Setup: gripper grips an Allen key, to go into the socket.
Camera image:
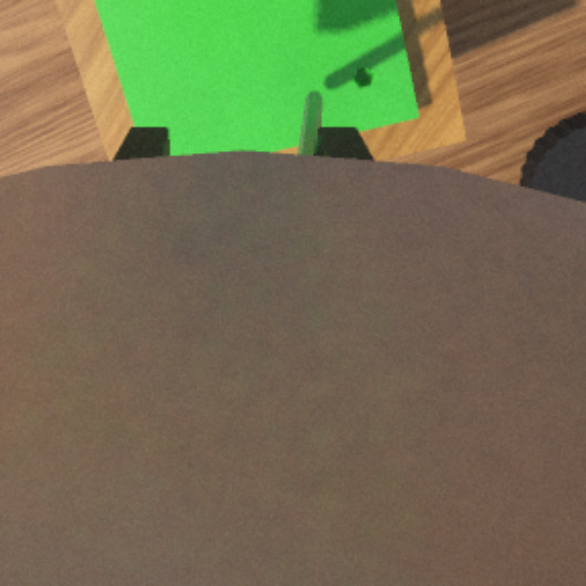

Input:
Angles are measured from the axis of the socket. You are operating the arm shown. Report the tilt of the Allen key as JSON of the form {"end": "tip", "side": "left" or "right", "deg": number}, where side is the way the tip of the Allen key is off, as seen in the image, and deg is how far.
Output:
{"end": "tip", "side": "right", "deg": 3}

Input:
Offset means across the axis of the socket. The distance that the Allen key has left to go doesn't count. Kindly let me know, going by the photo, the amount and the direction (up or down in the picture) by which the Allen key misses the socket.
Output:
Down, 3.2 mm

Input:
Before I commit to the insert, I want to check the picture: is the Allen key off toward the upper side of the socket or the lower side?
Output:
It's off toward the lower side in the picture.

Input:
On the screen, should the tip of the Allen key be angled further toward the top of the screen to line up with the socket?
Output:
Yes

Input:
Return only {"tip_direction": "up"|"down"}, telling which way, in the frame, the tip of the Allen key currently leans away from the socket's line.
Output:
{"tip_direction": "down"}

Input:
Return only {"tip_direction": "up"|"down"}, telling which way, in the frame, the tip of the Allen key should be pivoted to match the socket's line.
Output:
{"tip_direction": "up"}

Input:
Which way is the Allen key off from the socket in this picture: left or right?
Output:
left
